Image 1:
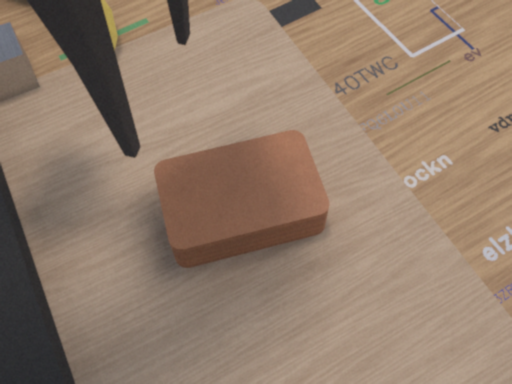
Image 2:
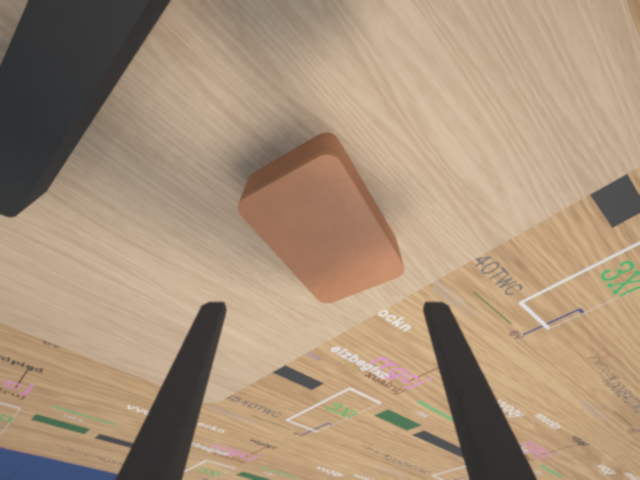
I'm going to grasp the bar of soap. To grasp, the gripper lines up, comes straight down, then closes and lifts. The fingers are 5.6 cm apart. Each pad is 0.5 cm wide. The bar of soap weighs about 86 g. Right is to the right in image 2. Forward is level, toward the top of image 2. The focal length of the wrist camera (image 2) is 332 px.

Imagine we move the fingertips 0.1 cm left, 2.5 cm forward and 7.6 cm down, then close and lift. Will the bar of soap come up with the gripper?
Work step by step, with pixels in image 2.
Open fingertips: (254, 123) and (389, 122)
Their height above the table: 1.5 cm
Way in: clear.
Between the pads: nothing. They close 0.8 cm to the side of it.
Answer: No
